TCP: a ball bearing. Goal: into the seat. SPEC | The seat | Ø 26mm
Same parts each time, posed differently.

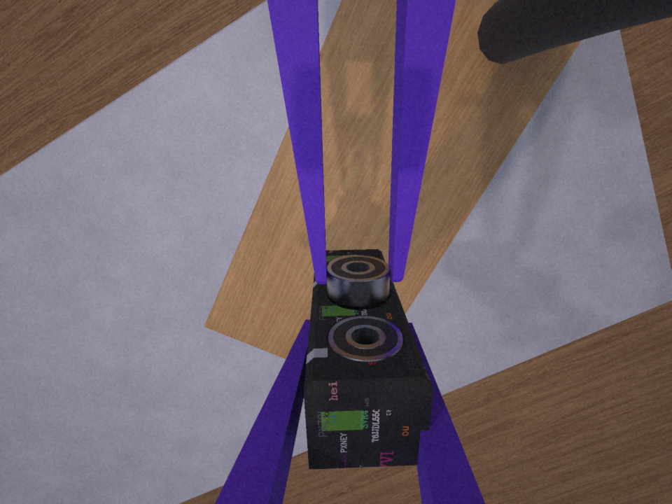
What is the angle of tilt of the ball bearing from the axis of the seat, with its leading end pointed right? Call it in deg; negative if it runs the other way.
0
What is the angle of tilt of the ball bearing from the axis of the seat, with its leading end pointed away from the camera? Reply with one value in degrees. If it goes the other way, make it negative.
0
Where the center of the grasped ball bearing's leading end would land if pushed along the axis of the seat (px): (358, 293)

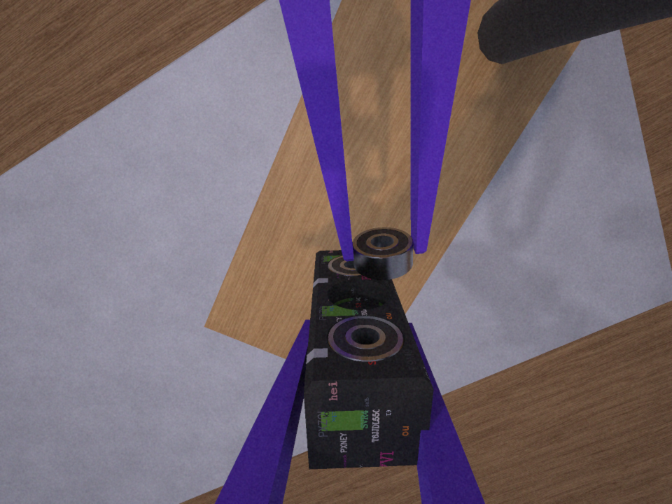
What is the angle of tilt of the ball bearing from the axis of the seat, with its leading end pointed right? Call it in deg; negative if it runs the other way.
+4
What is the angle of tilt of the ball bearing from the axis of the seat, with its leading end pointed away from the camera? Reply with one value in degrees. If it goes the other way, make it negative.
+10
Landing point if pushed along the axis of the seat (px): (382, 280)

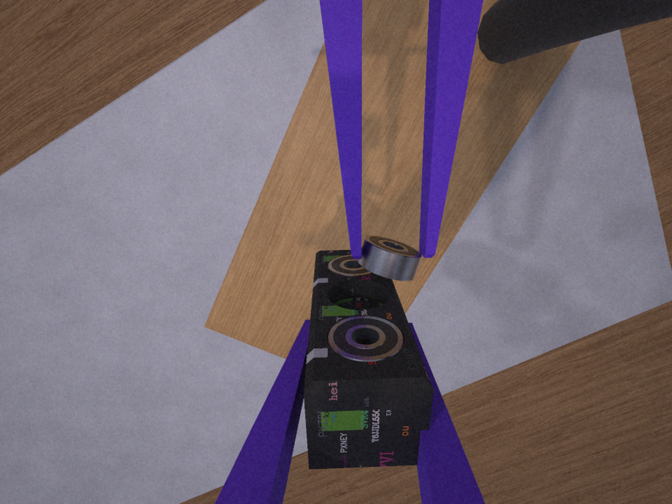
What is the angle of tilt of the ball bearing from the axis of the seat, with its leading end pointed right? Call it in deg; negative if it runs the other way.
-16
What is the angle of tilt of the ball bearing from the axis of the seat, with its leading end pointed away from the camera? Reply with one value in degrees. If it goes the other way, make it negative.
-7
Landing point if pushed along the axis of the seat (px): (385, 280)

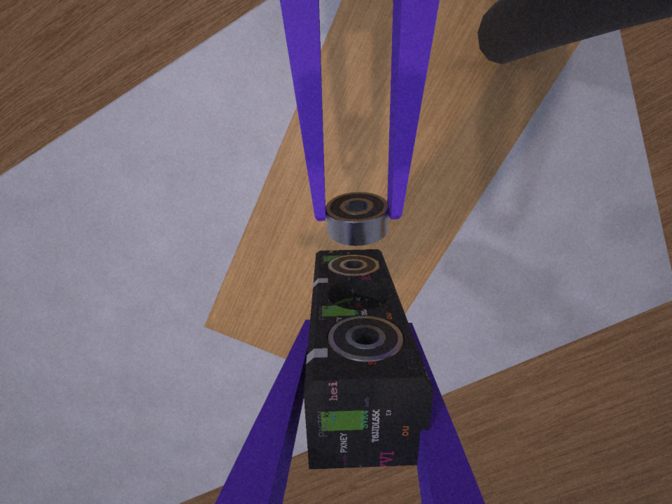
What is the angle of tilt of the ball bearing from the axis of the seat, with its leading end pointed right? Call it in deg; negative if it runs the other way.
+2
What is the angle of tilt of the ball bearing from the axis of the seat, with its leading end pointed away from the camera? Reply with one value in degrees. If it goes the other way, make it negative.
+14
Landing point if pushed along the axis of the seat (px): (357, 280)

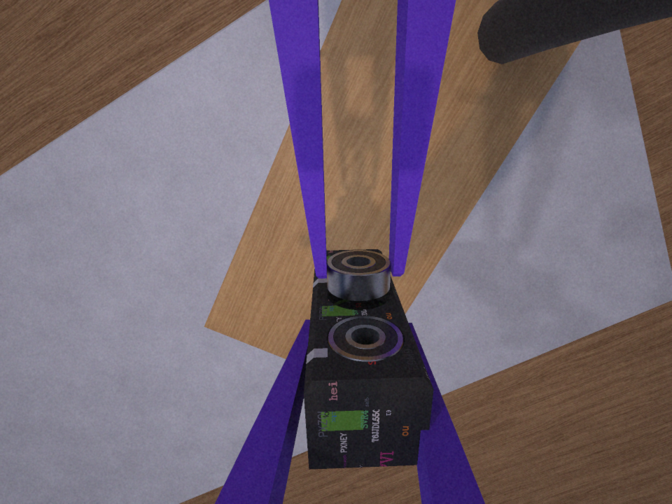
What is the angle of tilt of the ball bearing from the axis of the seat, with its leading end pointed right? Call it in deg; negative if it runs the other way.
0
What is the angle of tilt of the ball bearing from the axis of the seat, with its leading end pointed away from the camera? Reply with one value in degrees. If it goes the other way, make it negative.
0
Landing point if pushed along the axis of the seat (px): (358, 293)
